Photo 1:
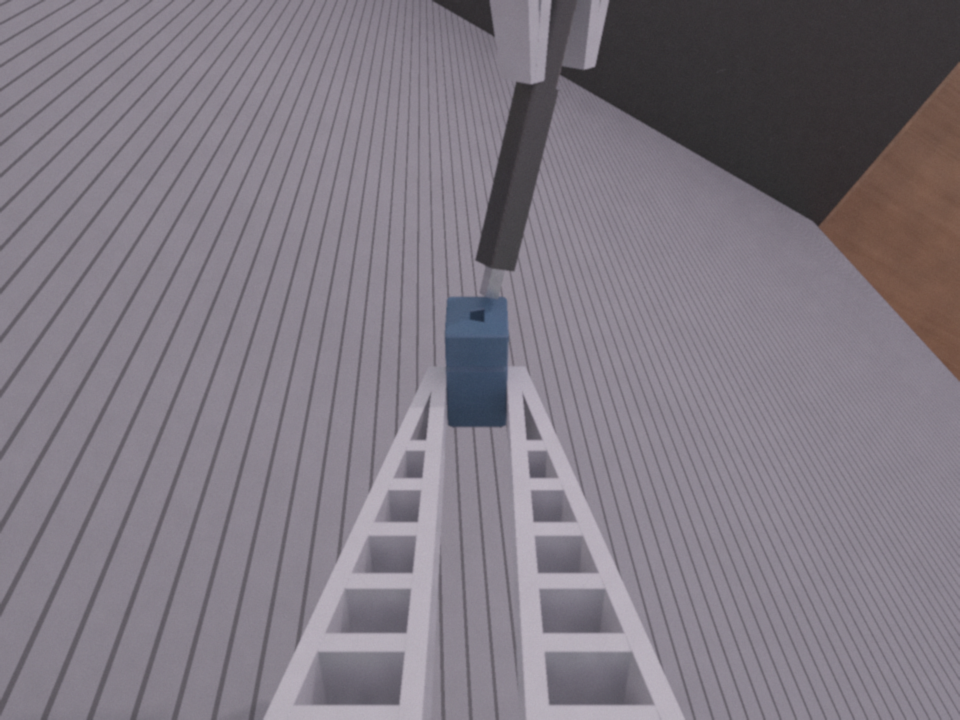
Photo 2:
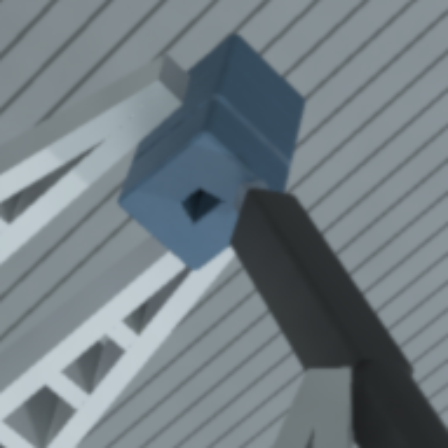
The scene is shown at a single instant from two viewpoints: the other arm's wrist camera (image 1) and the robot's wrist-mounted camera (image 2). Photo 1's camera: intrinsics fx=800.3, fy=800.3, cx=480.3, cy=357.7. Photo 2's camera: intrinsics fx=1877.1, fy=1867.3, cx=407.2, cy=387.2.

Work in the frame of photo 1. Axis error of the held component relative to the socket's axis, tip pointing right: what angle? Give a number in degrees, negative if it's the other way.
-13

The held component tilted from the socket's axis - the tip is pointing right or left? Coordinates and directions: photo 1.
Left

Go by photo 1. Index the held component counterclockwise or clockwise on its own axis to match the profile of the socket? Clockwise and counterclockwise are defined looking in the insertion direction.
Clockwise

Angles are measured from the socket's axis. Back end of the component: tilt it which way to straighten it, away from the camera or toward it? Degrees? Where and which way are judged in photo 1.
Toward the camera, 21°

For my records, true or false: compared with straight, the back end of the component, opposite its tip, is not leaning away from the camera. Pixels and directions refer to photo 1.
False

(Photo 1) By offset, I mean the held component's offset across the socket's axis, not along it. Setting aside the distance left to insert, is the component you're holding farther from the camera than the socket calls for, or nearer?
Farther

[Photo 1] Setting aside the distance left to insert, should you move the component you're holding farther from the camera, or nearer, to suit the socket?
Nearer

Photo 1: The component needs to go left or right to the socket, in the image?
Left
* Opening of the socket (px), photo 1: [476, 315]
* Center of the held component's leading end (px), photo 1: [487, 295]
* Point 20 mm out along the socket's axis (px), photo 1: [476, 222]
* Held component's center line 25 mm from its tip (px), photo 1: [517, 170]
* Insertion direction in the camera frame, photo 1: [0.00, 0.80, 0.59]
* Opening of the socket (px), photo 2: [198, 204]
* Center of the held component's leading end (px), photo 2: [246, 195]
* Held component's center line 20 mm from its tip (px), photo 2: [303, 284]
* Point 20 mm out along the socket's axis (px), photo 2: [167, 312]
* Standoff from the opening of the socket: 1.0 mm
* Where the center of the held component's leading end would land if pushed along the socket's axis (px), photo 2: [248, 190]
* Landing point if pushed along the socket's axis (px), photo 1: [487, 300]

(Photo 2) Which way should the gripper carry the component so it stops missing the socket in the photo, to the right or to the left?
It should carry it to the left.

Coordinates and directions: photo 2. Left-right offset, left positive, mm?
-4.7 mm
